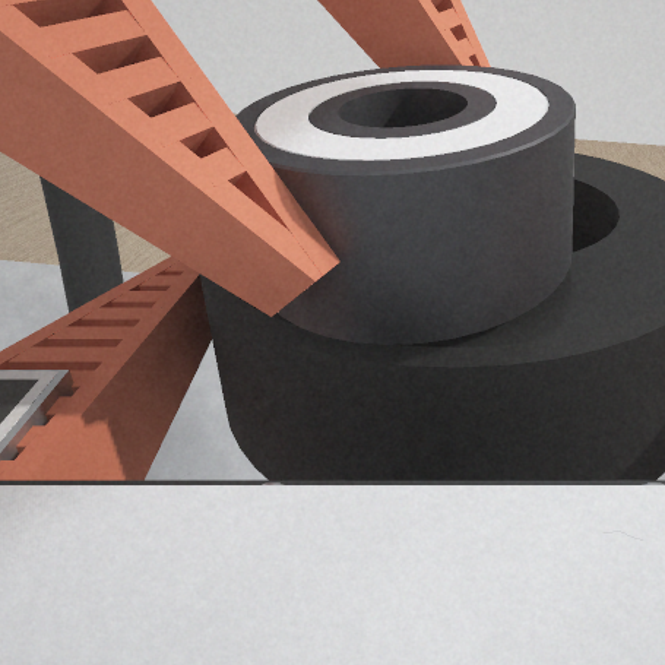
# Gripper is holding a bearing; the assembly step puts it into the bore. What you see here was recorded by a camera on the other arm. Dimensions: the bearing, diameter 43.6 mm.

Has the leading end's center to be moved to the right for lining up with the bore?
Yes

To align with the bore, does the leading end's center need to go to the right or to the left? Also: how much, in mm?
Right, 12 mm

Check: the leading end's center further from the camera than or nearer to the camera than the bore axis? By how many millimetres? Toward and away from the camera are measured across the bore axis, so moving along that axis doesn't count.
Nearer, 23 mm

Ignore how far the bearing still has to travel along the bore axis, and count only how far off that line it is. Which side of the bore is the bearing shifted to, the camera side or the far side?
The camera side, 23 mm.

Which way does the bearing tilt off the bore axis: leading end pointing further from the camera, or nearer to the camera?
Further

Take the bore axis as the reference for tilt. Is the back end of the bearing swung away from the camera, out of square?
No

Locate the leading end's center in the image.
(416, 249)

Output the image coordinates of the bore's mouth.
(490, 207)

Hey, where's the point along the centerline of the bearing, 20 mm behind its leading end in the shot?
(403, 113)

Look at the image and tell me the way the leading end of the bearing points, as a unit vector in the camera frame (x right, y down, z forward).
[0.05, 0.89, 0.45]

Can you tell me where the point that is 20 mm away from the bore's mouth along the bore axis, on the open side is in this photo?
(490, 94)

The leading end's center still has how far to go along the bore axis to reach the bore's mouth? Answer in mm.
3 mm

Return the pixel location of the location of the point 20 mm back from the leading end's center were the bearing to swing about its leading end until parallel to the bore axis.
(409, 110)

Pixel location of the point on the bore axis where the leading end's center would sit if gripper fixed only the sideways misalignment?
(490, 190)

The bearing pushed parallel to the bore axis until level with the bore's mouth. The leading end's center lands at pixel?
(417, 268)
